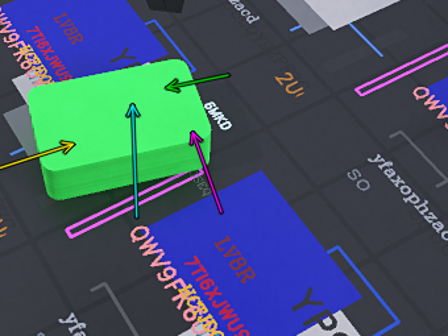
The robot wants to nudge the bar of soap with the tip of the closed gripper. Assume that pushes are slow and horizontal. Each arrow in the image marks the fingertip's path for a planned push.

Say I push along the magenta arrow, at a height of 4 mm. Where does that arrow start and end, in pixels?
From (221, 212) to (192, 132)

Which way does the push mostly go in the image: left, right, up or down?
up

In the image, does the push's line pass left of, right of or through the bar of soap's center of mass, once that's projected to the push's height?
Right of it

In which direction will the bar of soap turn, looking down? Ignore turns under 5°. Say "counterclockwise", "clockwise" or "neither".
counterclockwise
